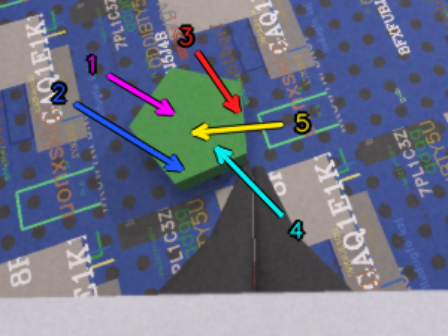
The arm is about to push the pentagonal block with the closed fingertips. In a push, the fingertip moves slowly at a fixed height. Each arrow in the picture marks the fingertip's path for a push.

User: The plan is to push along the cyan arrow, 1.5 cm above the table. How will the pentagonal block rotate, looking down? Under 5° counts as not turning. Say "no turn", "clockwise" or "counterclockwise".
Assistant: no turn
